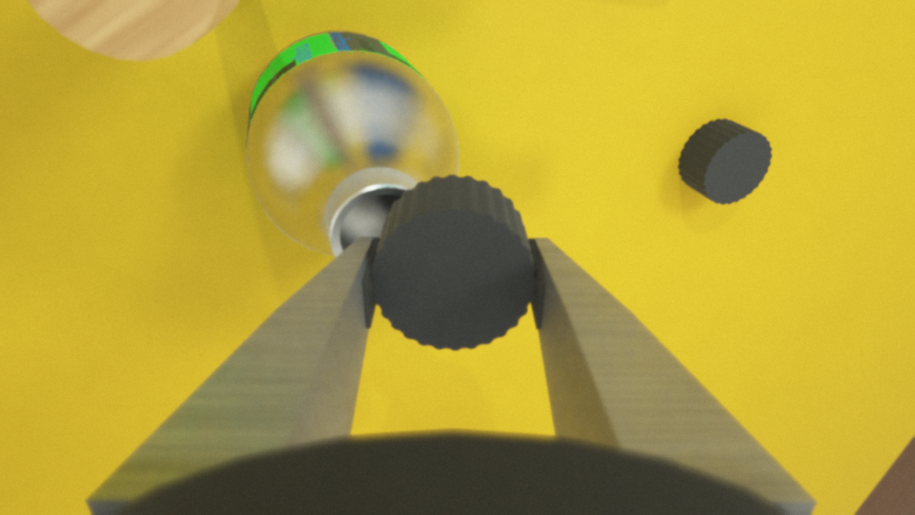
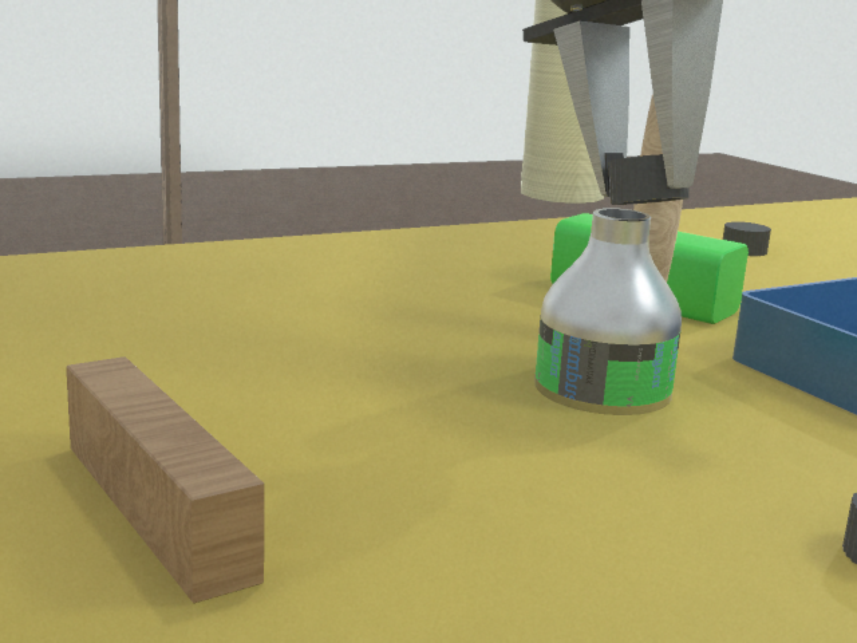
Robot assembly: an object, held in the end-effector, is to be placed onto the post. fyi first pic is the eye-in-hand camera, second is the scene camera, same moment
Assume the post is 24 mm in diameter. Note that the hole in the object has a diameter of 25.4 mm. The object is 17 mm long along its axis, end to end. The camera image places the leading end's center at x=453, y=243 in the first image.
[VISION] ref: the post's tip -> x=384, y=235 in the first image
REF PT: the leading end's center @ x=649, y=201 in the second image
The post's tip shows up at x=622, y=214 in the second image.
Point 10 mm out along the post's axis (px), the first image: x=393, y=258
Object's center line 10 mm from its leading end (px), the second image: x=648, y=176
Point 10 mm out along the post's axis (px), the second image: x=624, y=190
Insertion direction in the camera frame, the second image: [-0.05, 0.95, 0.30]
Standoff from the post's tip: 7.9 mm
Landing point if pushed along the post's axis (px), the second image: x=647, y=220
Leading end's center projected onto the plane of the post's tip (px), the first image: x=444, y=226
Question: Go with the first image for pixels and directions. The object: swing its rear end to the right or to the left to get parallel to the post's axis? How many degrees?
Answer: 14.0° right
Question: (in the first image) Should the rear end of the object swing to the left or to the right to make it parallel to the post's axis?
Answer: Right
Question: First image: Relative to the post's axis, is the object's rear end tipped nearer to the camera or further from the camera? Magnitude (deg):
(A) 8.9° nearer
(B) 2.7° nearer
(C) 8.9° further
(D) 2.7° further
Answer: A
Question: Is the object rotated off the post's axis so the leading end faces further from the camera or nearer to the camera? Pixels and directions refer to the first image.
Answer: Further
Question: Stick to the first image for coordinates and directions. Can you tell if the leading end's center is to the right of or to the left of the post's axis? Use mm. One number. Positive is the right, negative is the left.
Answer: 12.8
